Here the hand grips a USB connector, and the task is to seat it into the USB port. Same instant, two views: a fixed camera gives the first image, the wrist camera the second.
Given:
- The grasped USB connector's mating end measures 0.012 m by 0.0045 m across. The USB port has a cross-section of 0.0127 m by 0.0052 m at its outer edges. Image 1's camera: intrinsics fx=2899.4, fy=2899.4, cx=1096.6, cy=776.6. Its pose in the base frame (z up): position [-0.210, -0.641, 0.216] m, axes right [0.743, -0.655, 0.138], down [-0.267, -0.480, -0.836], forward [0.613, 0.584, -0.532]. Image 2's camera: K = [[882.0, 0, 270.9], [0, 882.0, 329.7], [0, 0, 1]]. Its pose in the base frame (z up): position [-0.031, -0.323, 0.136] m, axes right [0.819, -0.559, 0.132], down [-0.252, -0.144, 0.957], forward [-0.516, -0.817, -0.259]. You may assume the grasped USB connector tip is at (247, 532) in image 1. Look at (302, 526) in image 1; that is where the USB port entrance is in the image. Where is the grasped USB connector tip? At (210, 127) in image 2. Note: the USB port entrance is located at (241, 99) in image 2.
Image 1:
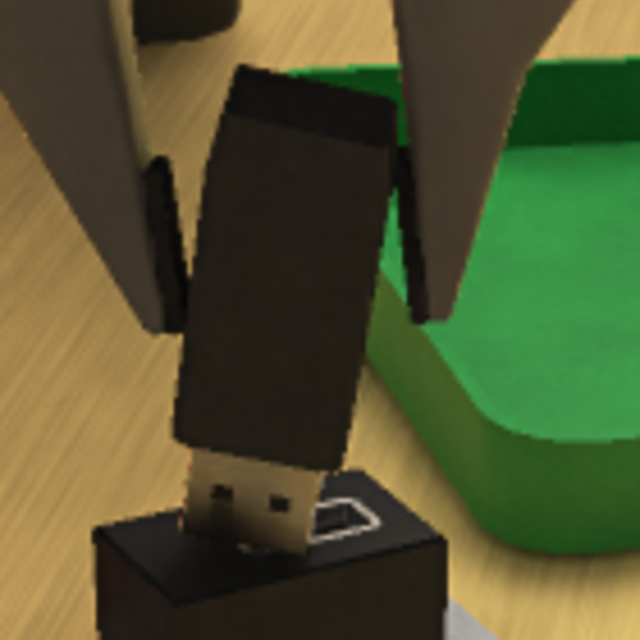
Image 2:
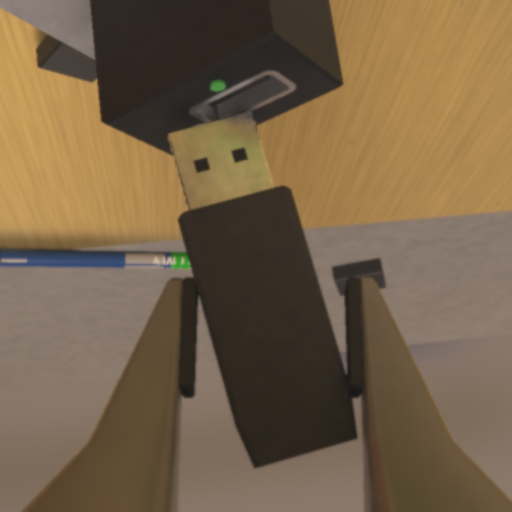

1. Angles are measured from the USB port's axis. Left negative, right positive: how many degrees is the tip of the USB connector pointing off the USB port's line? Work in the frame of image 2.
-8°
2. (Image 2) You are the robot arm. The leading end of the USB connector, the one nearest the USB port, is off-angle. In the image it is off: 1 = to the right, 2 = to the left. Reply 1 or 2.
2
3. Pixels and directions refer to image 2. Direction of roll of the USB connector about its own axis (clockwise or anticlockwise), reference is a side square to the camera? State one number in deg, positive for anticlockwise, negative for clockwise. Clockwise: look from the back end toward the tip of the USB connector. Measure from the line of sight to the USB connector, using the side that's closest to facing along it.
-4
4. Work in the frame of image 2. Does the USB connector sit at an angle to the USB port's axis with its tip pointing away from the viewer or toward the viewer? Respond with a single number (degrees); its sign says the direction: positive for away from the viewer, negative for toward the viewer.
-8
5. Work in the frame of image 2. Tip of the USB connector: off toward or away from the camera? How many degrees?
Toward, 8°
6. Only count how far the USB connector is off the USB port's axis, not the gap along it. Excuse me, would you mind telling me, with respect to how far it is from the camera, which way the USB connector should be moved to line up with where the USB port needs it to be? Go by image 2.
Nearer the camera
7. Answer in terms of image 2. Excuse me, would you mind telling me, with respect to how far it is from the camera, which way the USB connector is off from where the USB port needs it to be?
Too far from the camera
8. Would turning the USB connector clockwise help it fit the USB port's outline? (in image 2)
No.
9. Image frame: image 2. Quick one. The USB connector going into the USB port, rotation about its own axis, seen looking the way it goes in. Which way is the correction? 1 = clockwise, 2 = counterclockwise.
2
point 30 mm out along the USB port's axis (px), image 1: (300, 239)
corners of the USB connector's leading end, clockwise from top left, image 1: (186, 506), (313, 530), (308, 558), (178, 534)
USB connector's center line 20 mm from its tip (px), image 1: (273, 360)
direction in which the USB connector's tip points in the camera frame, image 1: [-0.30, 0.74, 0.60]
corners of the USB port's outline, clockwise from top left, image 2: (193, 110), (269, 73), (291, 87), (216, 123)
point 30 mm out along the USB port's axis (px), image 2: (271, 311)
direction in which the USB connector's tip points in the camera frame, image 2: [-0.28, -0.95, 0.12]
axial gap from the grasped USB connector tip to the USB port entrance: 1.3 mm
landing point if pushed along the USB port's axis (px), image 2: (208, 118)
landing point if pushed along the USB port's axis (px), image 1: (247, 544)
